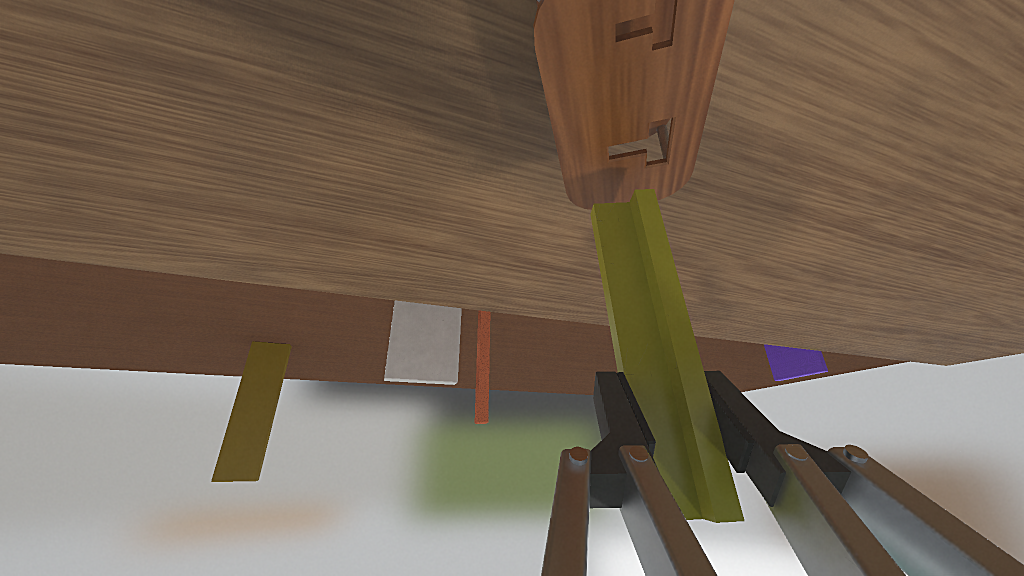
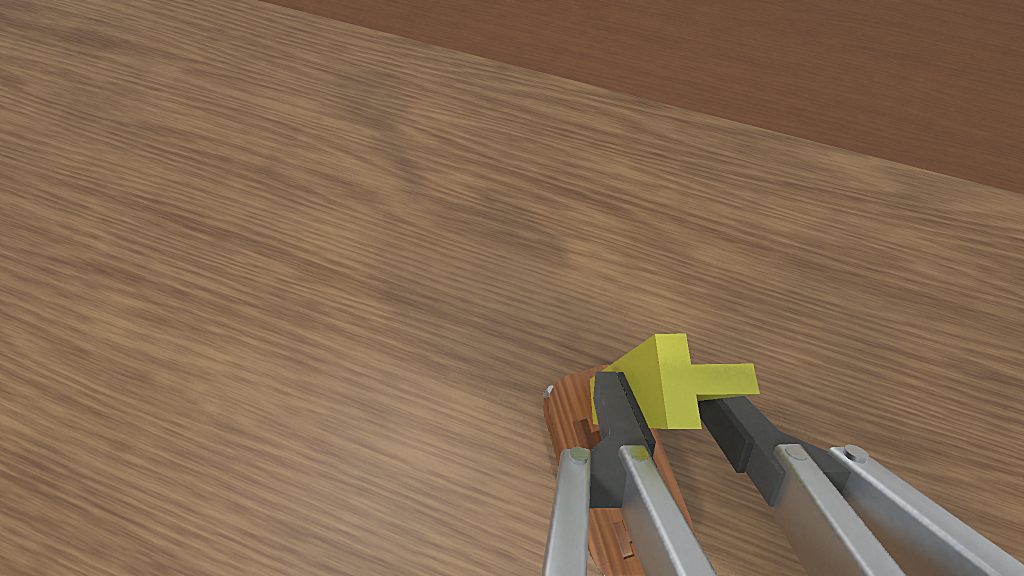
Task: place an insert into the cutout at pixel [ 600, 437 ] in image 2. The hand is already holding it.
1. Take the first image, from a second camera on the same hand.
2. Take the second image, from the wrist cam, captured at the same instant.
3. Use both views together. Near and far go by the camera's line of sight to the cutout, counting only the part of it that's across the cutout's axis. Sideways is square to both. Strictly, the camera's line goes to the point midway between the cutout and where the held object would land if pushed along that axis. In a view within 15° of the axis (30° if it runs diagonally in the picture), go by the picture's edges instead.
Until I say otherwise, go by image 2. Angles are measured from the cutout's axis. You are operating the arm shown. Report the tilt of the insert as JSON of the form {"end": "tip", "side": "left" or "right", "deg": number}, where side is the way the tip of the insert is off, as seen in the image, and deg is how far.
{"end": "tip", "side": "right", "deg": 2.6}
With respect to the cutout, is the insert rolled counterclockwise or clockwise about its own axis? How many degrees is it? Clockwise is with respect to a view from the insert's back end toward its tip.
Clockwise, 15.1 degrees
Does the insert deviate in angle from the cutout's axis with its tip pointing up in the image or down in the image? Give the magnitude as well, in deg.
Up, 0.7 degrees
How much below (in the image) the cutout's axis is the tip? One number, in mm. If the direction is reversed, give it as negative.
-19.2
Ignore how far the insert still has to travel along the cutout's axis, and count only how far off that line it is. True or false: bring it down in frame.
True
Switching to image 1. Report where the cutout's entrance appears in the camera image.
(638, 148)
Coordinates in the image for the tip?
(618, 207)
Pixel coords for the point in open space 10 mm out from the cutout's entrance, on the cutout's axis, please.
(642, 167)
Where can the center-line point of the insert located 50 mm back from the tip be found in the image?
(641, 313)
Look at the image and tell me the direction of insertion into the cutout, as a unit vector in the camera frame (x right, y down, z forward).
[-0.01, -0.91, 0.42]
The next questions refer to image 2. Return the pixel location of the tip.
(613, 401)
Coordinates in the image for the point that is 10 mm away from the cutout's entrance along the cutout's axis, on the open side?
(604, 438)
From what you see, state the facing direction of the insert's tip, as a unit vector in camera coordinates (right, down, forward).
[0.05, 0.33, 0.94]
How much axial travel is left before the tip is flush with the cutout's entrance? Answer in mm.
15.2 mm
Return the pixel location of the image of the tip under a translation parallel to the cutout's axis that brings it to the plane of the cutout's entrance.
(606, 402)
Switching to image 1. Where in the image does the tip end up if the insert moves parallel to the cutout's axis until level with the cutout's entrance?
(614, 180)
